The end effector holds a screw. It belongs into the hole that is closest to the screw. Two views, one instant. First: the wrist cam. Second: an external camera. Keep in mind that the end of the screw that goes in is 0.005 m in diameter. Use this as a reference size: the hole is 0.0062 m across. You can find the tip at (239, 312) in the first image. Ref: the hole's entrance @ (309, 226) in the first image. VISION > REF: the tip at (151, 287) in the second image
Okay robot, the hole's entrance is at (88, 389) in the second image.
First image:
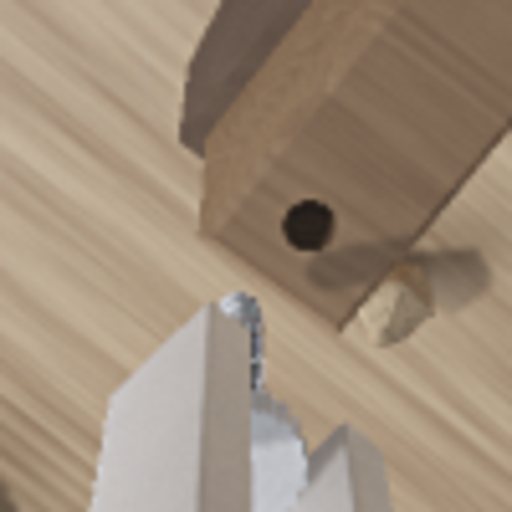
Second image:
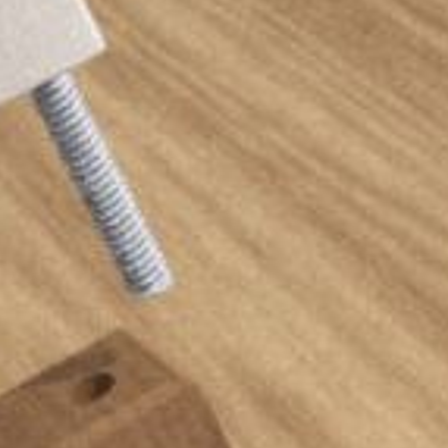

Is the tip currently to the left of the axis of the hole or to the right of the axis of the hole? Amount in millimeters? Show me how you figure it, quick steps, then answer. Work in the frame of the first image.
Tip at (239, 312), hole at (309, 226)
Gap along the axis ≈ 7.3 mm
Pushed straight in, it lands at (239, 287)
Its miss has a component of 72.9 px to the left
Scale that way ≈ 8.87 px/mm
Offset = 72.9 / 8.87 = 8.2 mm
Final answer: 8.2 mm left

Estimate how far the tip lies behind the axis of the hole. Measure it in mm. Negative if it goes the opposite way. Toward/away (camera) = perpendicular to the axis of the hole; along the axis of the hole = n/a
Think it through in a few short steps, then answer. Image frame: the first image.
The first image: tip at (239, 312), hole at (309, 226)
The second image: tip at (151, 287), hole at (88, 389)
Let g be the gap along the axis, d the offset away from the first image's camera, and s the offset to the right in the first image
s ≈ -8.2 mm
In the first image it looks 8.5 mm out along the axis: 0.33 g + 0.94 d + 0.06 s = 8.5
In the second image it looks 6.7 mm out along the axis: 0.91 g + 0.32 d + 0.27 s = 6.7
Solving: g = 7.3 mm, d = 7.0 mm
Final answer: 7.0

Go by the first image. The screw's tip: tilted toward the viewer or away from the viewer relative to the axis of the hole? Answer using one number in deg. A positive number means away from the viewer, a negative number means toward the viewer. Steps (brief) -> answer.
Tip at (239, 312)
10 mm back along its center line: (239, 348)
If it were straight, that would be at (239, 348)
The difference has a component of 0.4 px away from the viewer
At about 8.93 px/mm, that's 0.4 / 8.93 = 0.0 mm
Its rear end leans asin(0.0 / 10) = 0° that way
Final answer: 0

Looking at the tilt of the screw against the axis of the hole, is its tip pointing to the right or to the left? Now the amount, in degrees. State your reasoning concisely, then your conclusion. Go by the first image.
Tip at (239, 312)
10 mm back along its center line: (239, 348)
If it were straight, that would be at (239, 348)
The difference has a component of 0.4 px to the right
At about 9.65 px/mm, that's 0.4 / 9.65 = 0.0 mm
Its rear end leans asin(0.0 / 10) = 0° that way
Final answer: 0°
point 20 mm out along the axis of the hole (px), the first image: (317, 290)
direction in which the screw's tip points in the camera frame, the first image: [-0.02, -0.30, 0.96]
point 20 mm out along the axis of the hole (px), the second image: (8, 232)
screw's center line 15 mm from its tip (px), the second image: (91, 168)
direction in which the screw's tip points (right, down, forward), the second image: [0.47, 0.86, 0.21]
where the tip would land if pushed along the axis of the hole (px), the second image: (180, 345)

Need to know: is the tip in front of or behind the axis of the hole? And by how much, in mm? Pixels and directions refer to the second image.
0.2 mm behind
